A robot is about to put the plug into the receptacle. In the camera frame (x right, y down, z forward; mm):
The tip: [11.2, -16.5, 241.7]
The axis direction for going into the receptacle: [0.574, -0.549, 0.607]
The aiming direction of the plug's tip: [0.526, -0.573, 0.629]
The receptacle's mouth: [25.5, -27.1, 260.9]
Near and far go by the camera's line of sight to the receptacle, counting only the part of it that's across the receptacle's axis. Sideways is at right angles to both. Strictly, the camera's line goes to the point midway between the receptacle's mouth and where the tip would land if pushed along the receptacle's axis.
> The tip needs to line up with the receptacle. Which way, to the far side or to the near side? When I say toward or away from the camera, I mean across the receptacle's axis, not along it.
Far side

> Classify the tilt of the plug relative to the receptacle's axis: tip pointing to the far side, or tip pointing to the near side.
Far side

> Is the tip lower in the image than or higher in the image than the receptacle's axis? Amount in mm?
2 mm higher

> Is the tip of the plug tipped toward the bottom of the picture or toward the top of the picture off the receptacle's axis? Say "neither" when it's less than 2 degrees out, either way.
Up
